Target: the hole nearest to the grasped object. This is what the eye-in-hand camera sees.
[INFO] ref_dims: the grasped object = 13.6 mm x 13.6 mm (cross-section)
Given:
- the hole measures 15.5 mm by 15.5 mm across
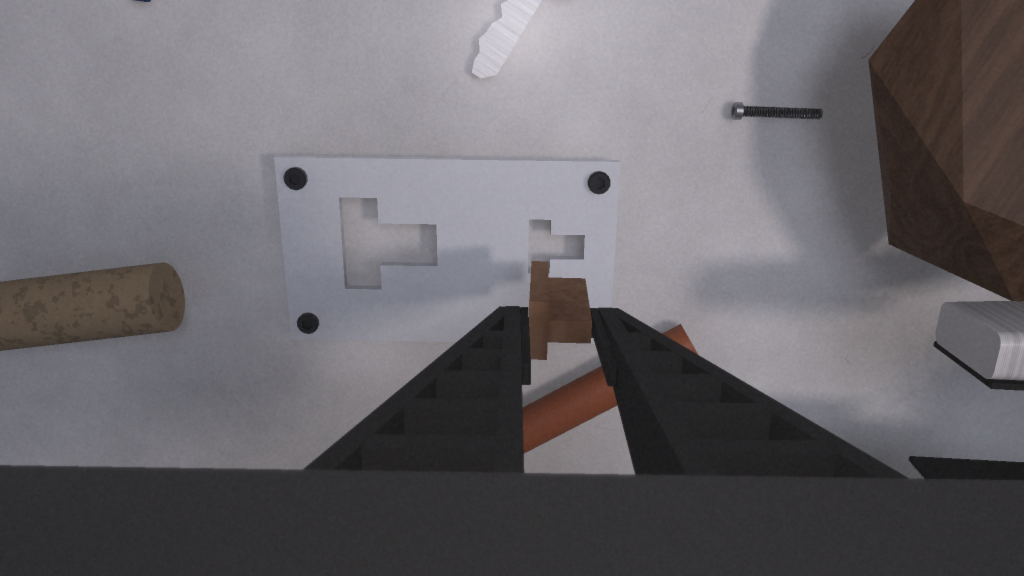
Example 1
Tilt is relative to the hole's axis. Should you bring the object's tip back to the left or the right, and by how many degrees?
The left, 2°

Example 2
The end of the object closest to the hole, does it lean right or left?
It leans right.

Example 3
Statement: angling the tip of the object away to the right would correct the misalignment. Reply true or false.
false

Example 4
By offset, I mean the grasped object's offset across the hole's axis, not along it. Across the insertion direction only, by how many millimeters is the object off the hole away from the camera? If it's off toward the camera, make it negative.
+4.3 mm

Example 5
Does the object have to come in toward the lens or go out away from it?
in

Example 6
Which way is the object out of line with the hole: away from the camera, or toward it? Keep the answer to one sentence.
It is out of line away from the camera.

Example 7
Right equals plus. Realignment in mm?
1.3 mm

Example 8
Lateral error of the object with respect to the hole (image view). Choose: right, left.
Left

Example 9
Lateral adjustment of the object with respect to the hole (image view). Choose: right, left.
Right
